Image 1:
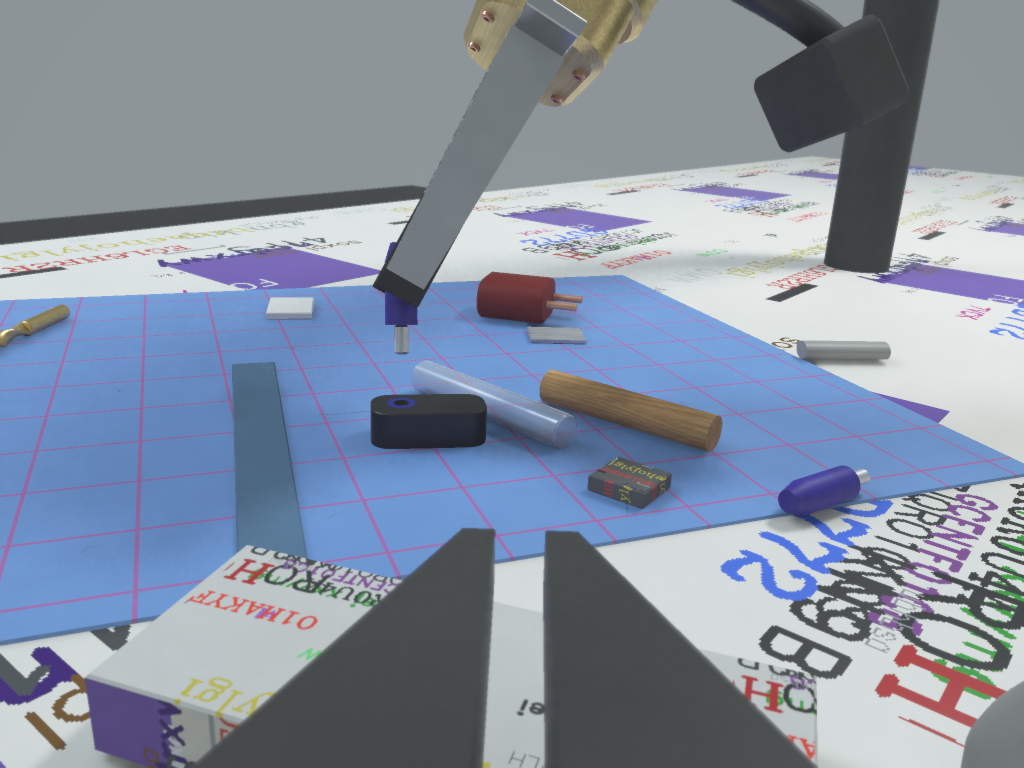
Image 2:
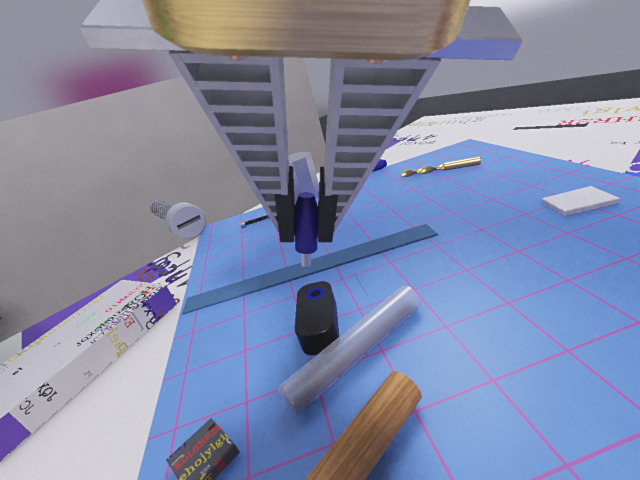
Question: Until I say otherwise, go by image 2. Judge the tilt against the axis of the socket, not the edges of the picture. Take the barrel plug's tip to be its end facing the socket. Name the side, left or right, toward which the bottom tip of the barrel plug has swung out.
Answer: left
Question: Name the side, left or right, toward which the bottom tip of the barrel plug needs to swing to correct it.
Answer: right
